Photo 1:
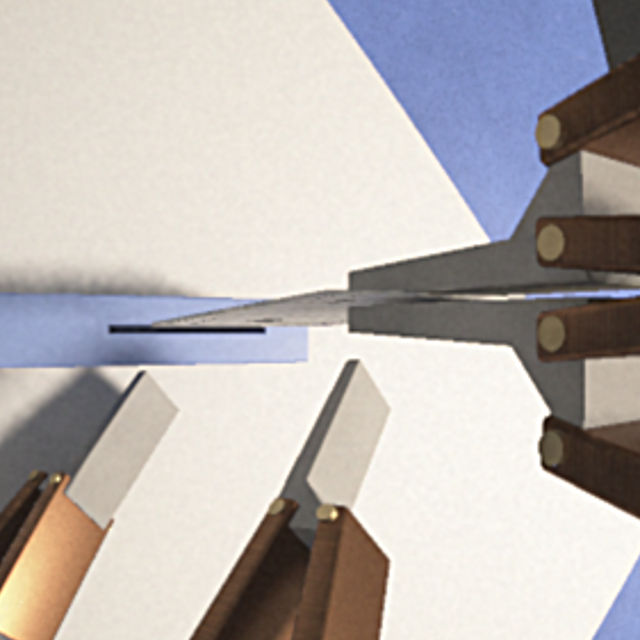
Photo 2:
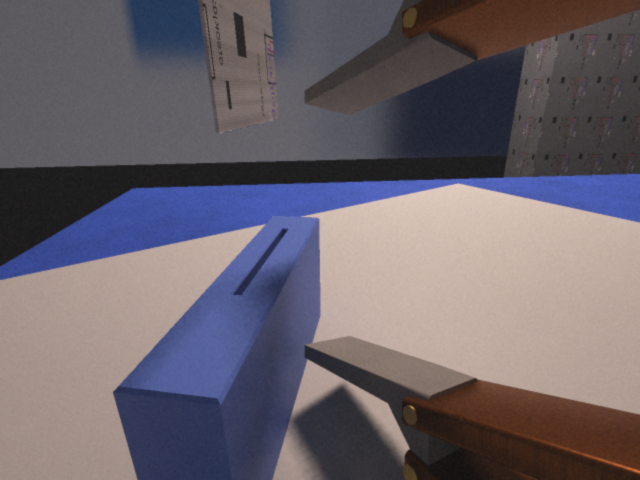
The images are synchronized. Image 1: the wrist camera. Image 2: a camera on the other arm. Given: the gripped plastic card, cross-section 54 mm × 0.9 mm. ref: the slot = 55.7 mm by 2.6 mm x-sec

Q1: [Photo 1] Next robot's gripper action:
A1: Move the gripped plastic card 1.2 mm further from the camera. Then guide it straight in.
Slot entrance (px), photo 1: (190, 329)
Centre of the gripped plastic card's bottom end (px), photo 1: (244, 324)
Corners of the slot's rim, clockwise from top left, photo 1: (108, 324), (265, 325), (265, 333), (108, 333)
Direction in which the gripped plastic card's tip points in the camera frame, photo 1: [-0.59, 0.05, 0.81]
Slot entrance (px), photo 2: (265, 255)
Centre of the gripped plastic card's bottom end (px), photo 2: (254, 125)
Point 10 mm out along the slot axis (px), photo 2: (263, 228)
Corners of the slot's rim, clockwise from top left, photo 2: (282, 228), (287, 229), (240, 294), (232, 293)
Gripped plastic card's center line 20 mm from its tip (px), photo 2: (247, 53)
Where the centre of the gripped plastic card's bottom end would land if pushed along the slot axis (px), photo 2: (264, 256)
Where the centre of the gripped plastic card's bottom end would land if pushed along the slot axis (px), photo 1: (186, 328)
